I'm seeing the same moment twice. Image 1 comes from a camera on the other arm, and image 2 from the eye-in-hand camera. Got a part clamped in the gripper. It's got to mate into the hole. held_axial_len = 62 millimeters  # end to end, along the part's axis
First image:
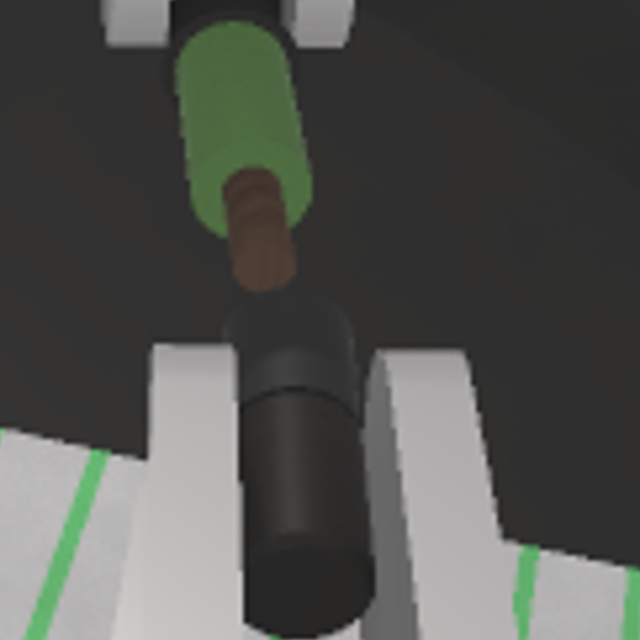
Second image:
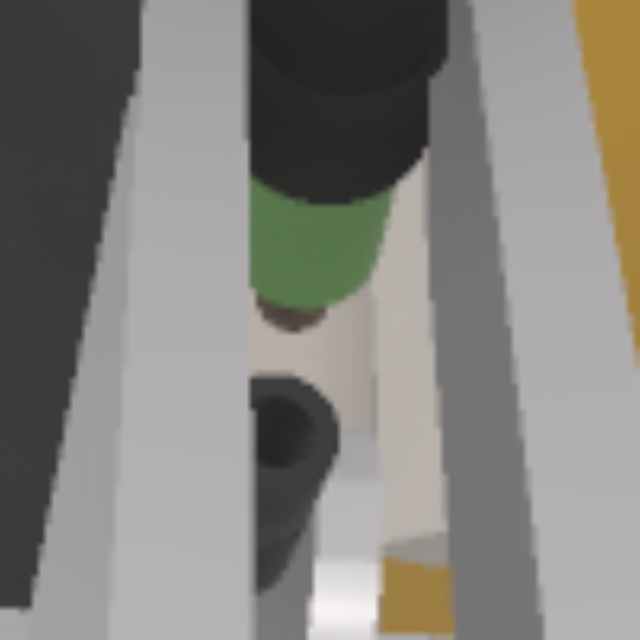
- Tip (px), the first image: (264, 268)
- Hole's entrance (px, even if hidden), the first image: (286, 337)
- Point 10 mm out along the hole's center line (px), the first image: (281, 248)
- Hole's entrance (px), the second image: (276, 431)
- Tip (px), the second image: (292, 299)
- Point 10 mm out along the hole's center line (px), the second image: (298, 374)
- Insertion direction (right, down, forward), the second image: [-0.08, 0.51, 0.86]
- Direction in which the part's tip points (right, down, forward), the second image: [-0.01, 0.50, 0.87]
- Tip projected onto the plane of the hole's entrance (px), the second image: (265, 377)
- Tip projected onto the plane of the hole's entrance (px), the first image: (270, 382)

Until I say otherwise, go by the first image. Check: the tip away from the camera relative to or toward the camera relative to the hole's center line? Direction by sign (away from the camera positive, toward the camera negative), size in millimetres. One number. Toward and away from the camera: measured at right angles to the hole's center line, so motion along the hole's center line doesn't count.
3.6

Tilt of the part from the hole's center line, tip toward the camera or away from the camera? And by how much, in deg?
Away, 2°

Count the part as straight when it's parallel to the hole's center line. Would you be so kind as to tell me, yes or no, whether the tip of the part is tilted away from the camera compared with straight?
Yes

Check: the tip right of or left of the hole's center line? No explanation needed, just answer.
Left

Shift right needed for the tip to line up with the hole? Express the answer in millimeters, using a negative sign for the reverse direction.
1.2

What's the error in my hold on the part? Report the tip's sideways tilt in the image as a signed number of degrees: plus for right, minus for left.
4°

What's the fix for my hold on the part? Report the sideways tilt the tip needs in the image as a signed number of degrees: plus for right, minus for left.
-4°
